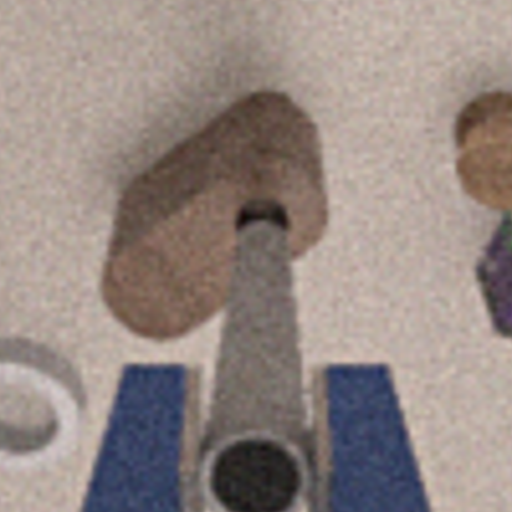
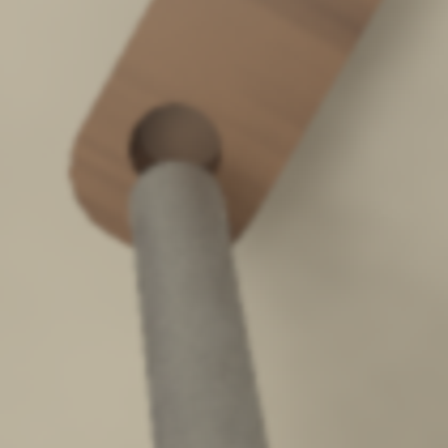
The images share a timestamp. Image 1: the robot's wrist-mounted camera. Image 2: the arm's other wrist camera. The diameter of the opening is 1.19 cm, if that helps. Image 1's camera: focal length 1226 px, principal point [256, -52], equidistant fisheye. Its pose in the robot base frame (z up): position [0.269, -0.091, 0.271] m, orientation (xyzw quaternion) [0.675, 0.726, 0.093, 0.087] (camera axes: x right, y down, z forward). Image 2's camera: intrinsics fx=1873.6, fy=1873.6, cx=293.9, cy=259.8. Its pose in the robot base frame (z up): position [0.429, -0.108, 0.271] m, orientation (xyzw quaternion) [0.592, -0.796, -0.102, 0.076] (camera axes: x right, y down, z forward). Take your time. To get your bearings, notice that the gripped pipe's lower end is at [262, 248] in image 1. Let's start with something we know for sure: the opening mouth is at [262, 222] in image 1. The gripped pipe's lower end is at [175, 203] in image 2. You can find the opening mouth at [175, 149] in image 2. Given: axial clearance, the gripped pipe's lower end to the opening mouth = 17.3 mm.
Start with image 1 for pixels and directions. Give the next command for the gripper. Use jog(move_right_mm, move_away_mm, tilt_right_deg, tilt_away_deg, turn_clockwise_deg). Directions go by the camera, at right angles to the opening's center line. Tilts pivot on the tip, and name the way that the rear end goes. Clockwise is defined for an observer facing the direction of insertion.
jog(-0.1, 3.1, 0, 19, 0)
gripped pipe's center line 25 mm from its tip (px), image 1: [261, 272]
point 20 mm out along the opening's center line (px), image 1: [262, 268]
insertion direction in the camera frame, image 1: [0.00, -0.25, 0.97]
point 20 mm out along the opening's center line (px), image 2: [164, 183]
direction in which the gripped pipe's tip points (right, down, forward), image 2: [-0.12, -0.52, 0.84]
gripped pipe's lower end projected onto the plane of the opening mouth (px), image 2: [184, 172]
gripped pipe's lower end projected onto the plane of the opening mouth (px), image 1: [262, 209]
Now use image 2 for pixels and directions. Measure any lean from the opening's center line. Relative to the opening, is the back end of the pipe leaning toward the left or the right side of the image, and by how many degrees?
Toward the right side, 7 degrees
